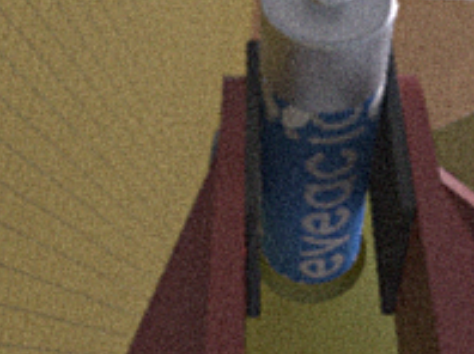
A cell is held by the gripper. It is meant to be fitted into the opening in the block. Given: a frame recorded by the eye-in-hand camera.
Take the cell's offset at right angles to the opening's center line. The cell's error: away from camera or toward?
Toward the camera.

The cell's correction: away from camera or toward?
Away from the camera.

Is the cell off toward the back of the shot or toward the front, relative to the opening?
Toward the front
